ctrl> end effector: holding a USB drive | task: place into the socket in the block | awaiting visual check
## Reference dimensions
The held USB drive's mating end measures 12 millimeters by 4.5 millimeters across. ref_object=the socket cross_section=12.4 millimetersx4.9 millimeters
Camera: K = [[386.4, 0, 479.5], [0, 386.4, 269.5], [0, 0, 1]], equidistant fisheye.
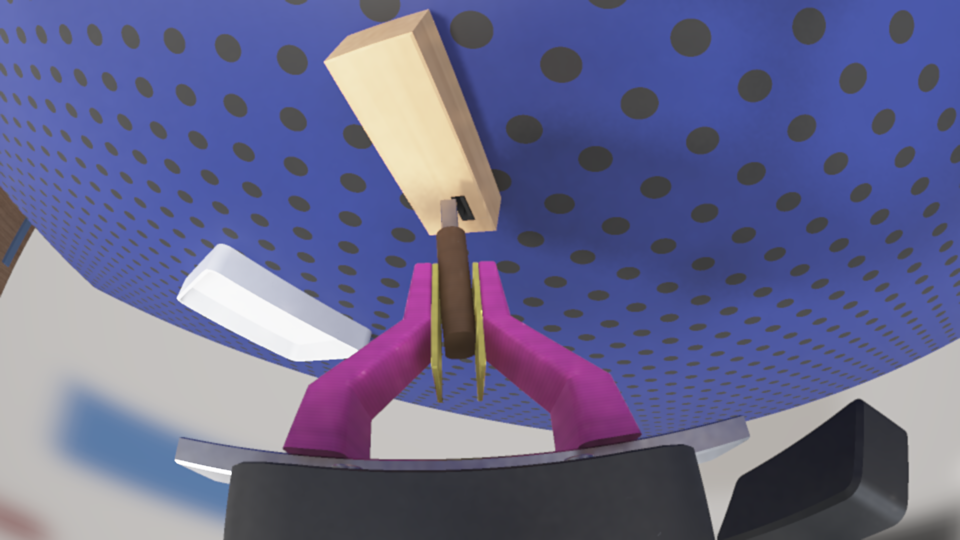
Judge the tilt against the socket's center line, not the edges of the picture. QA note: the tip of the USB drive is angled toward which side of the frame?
Left

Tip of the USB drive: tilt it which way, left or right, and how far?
14° to the right

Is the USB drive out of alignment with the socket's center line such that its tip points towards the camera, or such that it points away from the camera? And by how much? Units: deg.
5° away

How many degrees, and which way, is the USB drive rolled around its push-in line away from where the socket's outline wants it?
19° clockwise.

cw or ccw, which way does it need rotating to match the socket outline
ccw

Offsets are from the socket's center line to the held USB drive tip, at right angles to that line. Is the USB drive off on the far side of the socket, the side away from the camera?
No

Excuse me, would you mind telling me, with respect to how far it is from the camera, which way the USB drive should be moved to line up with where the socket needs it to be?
Farther from the camera
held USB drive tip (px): [448, 213]
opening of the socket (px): [463, 208]
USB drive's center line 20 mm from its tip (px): [453, 270]
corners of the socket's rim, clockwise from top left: [450, 196], [464, 195], [475, 220], [462, 221]
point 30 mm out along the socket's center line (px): [445, 288]
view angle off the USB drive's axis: 48°
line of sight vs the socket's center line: 51°
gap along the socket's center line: 10 mm
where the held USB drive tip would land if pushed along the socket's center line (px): [454, 187]
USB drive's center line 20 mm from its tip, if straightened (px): [434, 271]
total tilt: 15°
